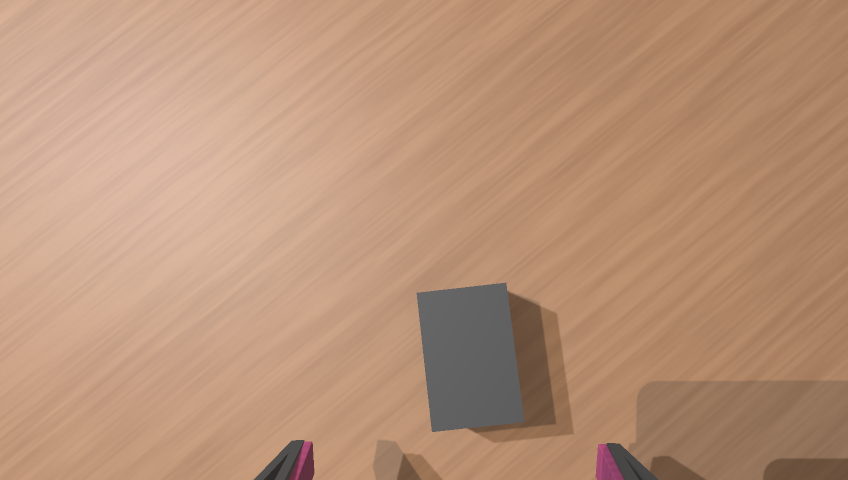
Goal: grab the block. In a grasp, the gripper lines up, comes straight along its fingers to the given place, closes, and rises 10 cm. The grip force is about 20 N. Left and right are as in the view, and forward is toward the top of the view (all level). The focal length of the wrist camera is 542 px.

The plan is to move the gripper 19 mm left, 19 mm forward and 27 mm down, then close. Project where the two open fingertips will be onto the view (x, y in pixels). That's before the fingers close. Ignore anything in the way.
(271, 358) and (497, 359)

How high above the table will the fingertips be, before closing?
8 mm

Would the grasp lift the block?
No.

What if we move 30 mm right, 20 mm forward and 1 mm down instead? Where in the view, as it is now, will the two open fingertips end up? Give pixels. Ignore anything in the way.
(444, 368) and (722, 369)

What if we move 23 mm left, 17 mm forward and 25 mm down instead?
(253, 366) and (483, 368)
